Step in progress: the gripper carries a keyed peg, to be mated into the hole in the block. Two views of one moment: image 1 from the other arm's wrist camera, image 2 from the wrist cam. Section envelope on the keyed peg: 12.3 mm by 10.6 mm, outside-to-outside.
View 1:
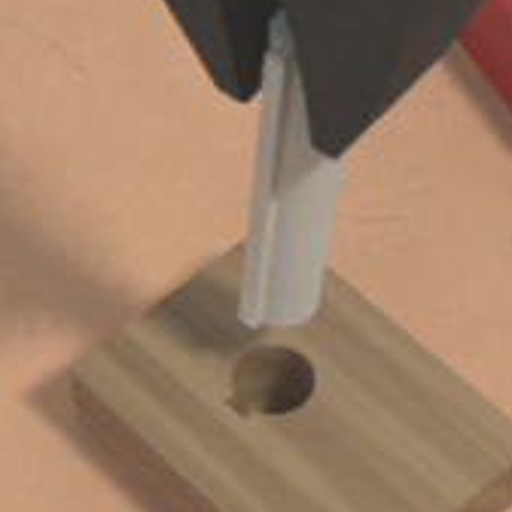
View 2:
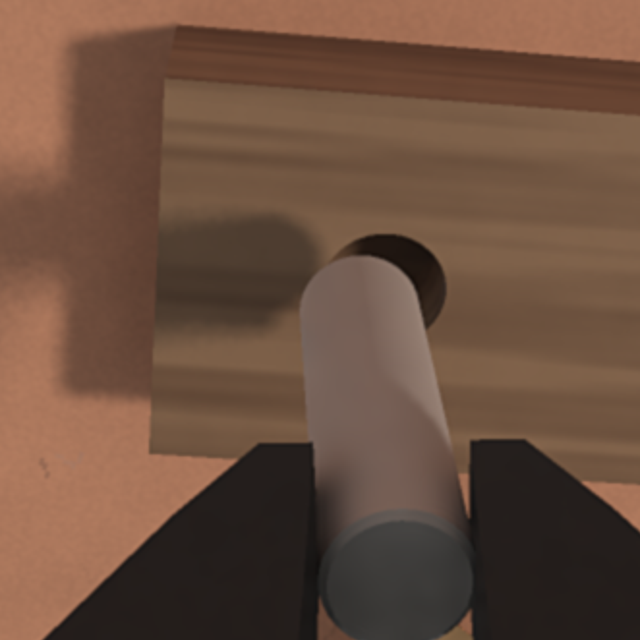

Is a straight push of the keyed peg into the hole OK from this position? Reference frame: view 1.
No. Tilt the keyed peg's rear end 5° left and 2° to the near side, pivoting on its tip. Turn it 4° clockwise, as seen from its rear end. Move the keyed peg 1 mm left and 5 mm to the near side. Then guide it straight in.

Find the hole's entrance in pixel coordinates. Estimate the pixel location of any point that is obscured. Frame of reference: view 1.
(273, 379)

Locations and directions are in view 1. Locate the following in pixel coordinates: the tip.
(280, 299)

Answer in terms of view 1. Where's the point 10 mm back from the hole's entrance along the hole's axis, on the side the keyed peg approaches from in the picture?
(274, 337)

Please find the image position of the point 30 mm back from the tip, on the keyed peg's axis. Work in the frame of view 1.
(302, 136)

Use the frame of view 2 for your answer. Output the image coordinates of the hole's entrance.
(384, 290)

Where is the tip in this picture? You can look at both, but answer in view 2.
(359, 309)

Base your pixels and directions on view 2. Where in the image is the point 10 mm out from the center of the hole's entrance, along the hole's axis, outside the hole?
(387, 339)

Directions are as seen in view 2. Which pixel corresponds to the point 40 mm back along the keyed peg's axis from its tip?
(392, 536)

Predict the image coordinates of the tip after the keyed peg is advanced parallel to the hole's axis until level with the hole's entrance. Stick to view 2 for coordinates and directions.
(356, 250)

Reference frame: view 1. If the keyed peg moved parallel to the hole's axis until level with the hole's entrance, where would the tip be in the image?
(279, 351)

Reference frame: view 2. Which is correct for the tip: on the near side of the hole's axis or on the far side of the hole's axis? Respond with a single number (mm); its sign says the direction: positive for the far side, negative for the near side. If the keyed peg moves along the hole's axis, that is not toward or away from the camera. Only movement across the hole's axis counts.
-4
